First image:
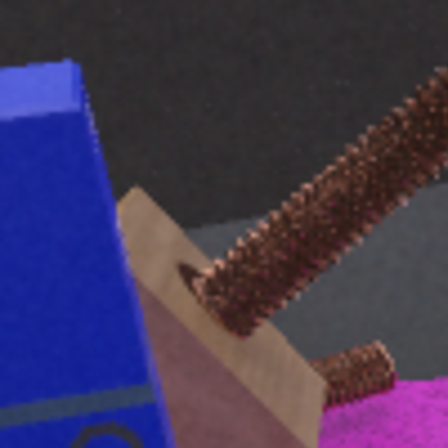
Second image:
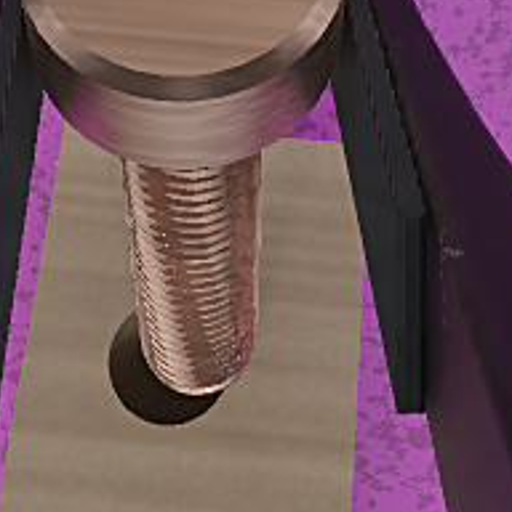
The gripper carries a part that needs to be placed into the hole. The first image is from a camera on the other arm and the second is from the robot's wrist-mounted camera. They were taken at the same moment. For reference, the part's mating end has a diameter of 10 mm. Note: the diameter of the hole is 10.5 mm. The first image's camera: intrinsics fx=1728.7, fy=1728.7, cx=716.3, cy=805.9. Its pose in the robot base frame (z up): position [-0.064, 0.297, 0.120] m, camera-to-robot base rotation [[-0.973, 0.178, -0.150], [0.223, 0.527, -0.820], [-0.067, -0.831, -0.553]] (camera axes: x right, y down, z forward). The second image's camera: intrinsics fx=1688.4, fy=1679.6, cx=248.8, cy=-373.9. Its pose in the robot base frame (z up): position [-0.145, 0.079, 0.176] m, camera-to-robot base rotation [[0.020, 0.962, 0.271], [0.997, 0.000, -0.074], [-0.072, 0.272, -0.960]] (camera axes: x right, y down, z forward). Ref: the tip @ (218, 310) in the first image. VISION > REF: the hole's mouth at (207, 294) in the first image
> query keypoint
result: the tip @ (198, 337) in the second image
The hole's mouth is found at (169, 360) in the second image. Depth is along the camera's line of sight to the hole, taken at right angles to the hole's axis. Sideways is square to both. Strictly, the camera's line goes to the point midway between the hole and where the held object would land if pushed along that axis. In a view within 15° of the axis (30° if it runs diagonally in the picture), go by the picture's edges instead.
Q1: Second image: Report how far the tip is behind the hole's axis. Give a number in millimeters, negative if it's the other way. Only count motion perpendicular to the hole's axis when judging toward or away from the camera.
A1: +1.7
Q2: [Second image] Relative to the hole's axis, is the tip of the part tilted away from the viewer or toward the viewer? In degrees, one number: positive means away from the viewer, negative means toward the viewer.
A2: -1
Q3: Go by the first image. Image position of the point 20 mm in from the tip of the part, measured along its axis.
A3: (333, 212)
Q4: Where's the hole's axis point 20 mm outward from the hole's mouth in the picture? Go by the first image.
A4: (319, 195)
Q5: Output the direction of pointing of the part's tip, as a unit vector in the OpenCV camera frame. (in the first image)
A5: [-0.80, 0.56, 0.22]
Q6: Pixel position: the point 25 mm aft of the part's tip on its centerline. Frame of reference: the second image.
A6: (194, 223)
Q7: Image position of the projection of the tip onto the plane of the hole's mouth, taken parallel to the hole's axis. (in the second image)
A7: (198, 338)
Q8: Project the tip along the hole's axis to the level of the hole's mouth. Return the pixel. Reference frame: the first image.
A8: (217, 312)
